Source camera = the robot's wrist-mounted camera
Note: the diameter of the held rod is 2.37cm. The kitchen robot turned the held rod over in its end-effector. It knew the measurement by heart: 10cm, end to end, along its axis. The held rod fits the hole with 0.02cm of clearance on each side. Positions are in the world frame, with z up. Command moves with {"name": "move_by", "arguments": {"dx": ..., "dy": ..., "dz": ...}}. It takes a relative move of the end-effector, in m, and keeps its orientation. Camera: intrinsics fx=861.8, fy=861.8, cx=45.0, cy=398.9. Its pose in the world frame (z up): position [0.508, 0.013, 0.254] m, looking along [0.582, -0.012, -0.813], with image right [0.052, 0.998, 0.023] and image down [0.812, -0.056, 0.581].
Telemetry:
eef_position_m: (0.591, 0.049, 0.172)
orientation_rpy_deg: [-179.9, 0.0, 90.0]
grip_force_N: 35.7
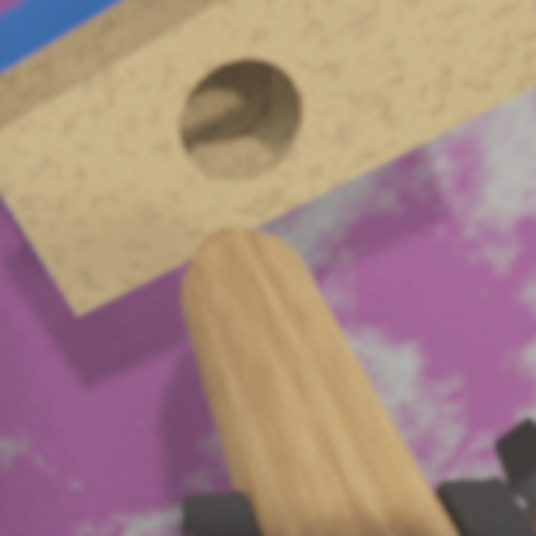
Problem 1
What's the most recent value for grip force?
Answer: 35.7 N
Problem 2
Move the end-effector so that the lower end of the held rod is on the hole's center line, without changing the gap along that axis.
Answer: {"name": "move_by", "arguments": {"dx": -0.024, "dy": 0.003, "dz": 0.000}}
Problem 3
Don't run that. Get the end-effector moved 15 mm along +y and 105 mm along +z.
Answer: {"name": "move_by", "arguments": {"dx": 0.000, "dy": 0.015, "dz": 0.105}}
